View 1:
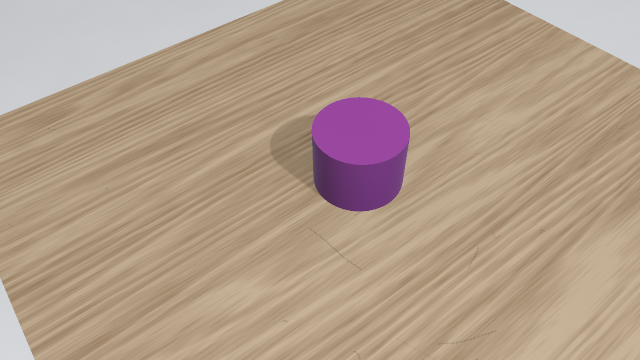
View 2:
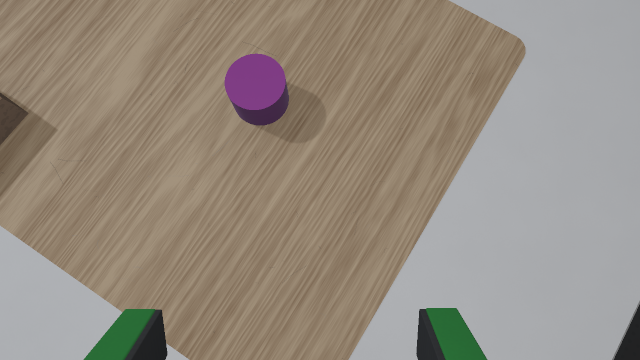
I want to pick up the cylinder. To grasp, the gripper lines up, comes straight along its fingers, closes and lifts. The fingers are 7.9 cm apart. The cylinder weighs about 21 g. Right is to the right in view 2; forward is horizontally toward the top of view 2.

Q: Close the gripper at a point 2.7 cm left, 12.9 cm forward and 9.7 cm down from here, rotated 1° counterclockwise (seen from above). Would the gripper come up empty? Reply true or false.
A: false
